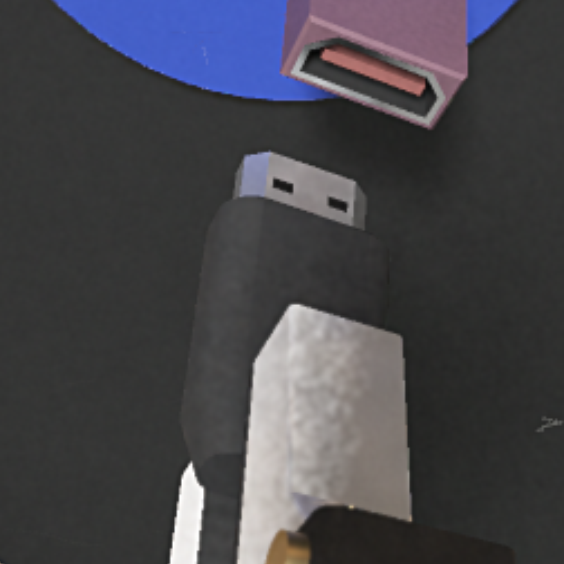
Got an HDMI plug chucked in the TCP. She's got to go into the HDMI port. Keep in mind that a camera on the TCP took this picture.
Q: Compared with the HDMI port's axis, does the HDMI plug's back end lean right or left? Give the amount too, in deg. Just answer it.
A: Left, 0.8 degrees

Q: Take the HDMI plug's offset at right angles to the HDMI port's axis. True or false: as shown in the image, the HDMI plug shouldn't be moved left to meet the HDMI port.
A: True

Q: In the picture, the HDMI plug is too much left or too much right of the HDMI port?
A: Too much left

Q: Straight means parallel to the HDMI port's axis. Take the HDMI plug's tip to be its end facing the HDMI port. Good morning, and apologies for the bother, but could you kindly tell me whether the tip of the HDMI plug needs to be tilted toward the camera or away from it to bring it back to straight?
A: Away

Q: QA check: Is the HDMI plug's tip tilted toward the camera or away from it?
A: The tip is tilted 2.1° toward the camera.

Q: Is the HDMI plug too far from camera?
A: Yes

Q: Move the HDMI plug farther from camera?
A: No
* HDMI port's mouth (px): [373, 77]
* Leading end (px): [305, 178]
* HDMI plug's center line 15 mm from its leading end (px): [294, 288]
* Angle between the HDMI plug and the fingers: 2.3 degrees
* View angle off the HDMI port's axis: 40.2 degrees
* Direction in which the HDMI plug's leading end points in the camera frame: [0.06, -0.86, 0.50]
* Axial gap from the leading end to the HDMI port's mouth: 4.4 mm
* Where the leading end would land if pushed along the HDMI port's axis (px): [307, 148]
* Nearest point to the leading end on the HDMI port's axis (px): [372, 107]
